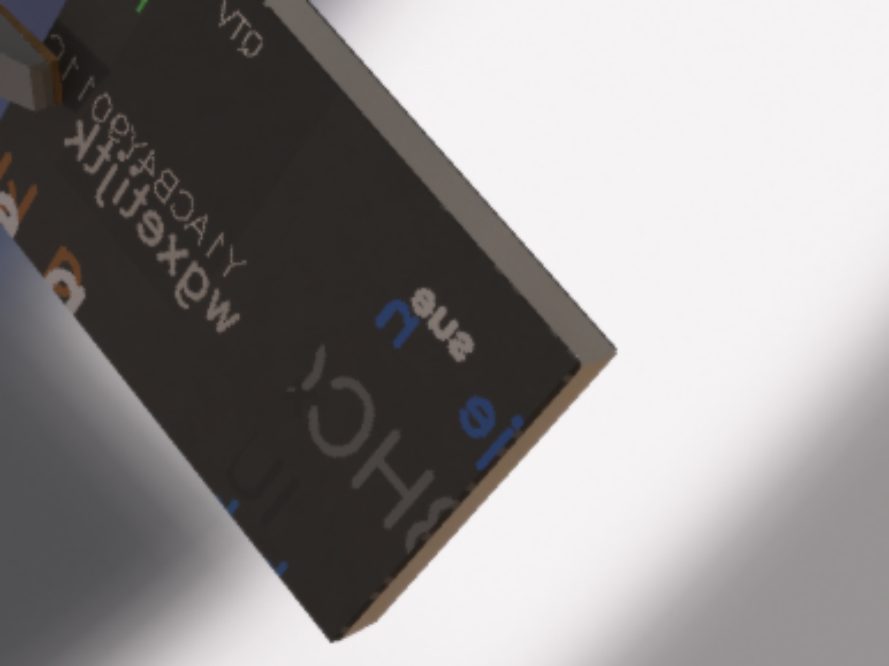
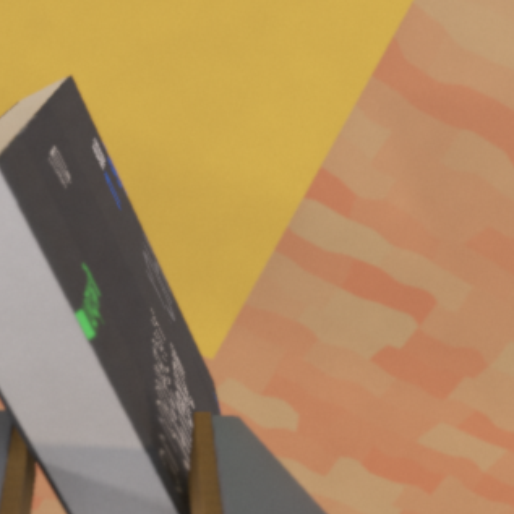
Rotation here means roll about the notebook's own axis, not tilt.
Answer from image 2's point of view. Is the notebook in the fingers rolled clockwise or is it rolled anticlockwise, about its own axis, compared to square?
Anticlockwise

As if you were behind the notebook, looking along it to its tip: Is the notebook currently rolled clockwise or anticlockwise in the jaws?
Anticlockwise
